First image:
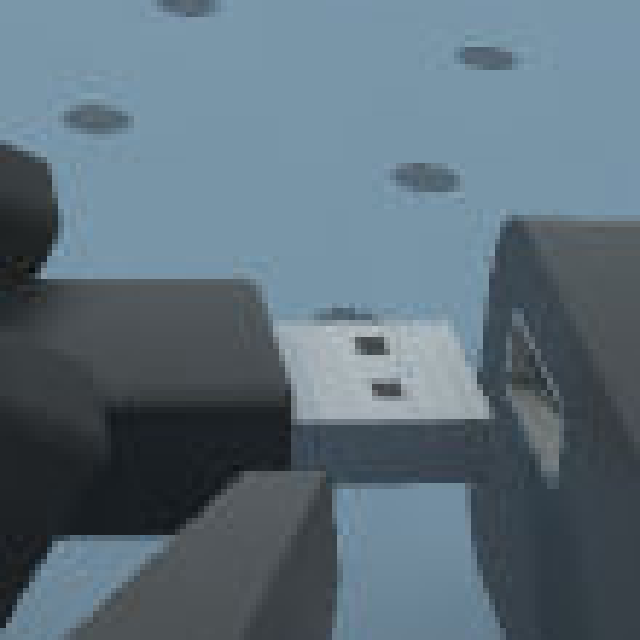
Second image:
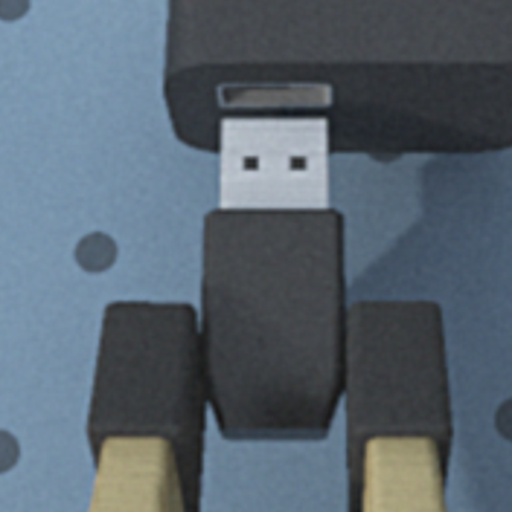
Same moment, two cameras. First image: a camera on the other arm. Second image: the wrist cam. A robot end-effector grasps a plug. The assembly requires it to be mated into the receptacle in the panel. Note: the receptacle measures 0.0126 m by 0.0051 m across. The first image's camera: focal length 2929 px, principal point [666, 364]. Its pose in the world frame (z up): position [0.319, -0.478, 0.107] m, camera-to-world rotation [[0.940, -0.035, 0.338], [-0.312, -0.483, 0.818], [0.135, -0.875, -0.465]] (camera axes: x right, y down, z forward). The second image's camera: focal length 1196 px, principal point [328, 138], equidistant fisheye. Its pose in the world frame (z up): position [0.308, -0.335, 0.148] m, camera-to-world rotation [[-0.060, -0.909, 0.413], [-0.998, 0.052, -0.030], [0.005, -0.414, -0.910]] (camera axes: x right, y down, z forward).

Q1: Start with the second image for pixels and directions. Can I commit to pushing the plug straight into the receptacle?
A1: Yes. It's lined up and straight, so push it straight in.
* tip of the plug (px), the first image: [470, 400]
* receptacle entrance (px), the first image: [534, 398]
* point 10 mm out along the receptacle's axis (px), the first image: [369, 400]
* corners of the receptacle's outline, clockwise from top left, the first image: [515, 312], [563, 414], [553, 489], [506, 384]
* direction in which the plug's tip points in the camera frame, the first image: [0.95, -0.01, 0.30]
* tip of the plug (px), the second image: [275, 126]
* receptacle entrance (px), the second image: [275, 95]
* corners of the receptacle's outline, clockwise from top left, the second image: [220, 86], [328, 85], [328, 105], [223, 105]
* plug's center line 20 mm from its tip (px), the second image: [274, 290]
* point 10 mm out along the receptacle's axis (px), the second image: [274, 174]
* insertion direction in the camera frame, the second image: [-0.01, -0.91, 0.41]
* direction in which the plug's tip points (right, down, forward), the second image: [-0.01, -0.91, 0.41]
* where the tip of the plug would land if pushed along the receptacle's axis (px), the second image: [275, 95]
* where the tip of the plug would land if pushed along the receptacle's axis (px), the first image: [534, 399]
